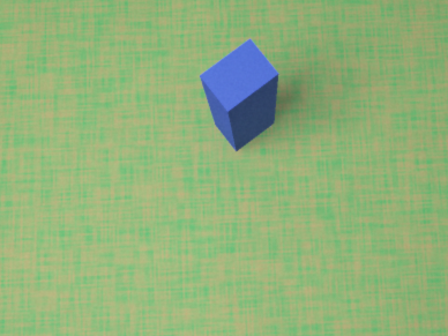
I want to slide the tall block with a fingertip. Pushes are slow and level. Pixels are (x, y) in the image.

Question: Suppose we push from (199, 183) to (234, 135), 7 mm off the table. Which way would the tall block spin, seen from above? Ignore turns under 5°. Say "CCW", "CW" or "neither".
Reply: neither
